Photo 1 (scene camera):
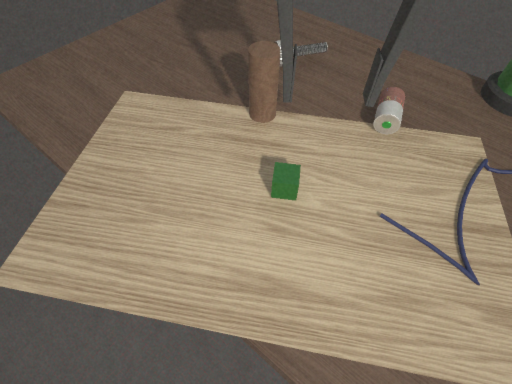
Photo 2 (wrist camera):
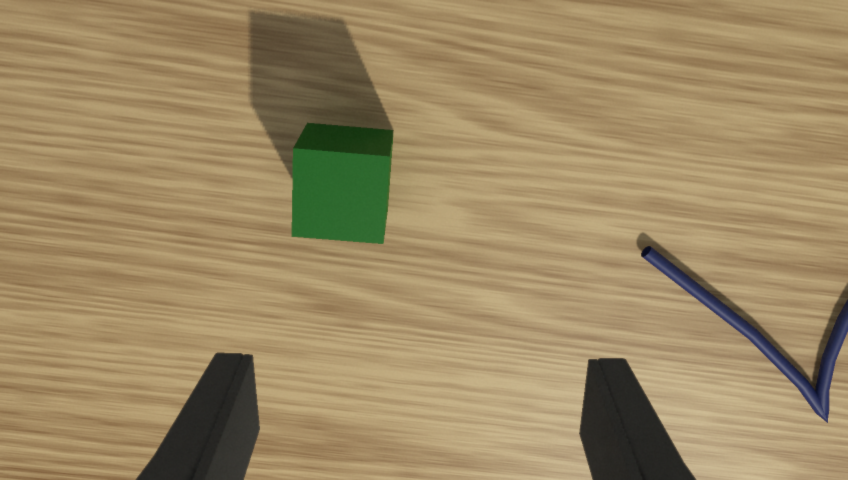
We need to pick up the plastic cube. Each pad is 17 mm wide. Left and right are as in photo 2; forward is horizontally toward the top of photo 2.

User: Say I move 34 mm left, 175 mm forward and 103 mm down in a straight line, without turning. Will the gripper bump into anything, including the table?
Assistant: Yes.
